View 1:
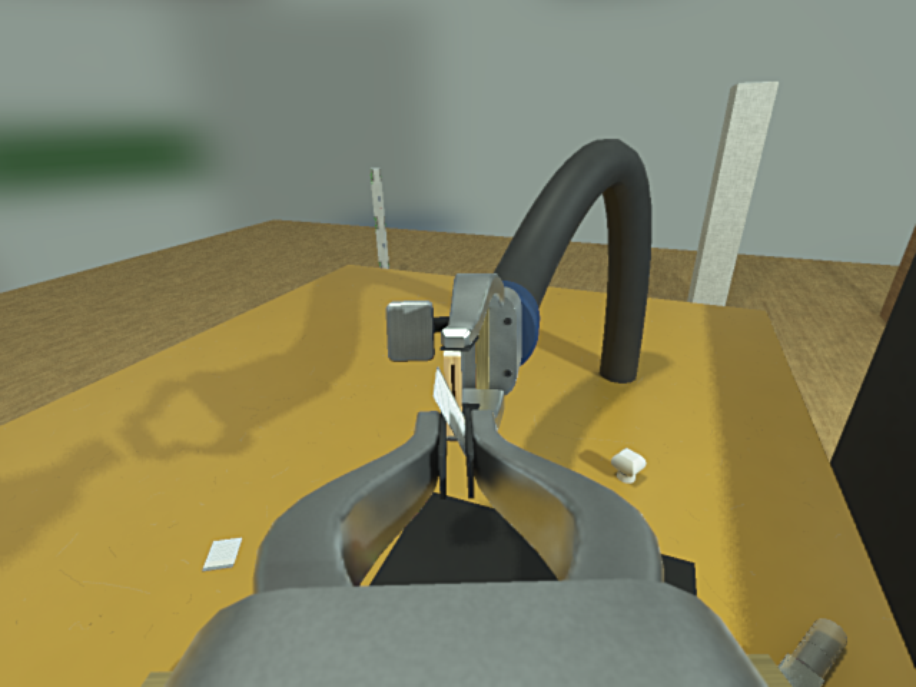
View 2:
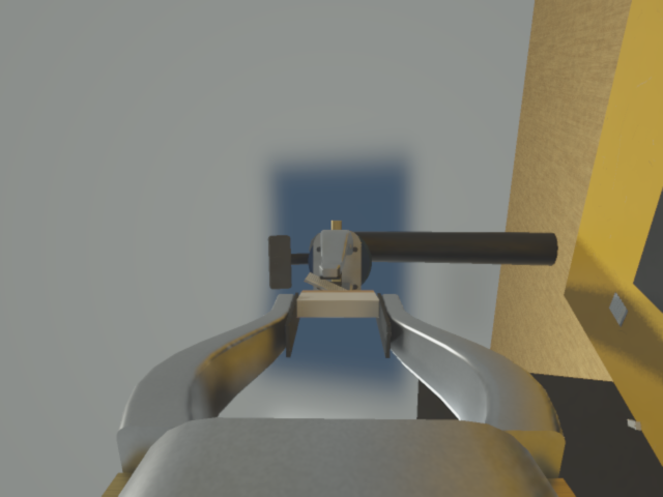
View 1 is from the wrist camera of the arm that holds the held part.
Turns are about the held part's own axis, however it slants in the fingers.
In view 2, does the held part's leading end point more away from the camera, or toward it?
Toward
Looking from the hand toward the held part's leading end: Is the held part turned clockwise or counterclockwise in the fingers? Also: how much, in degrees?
25.2 degrees counterclockwise
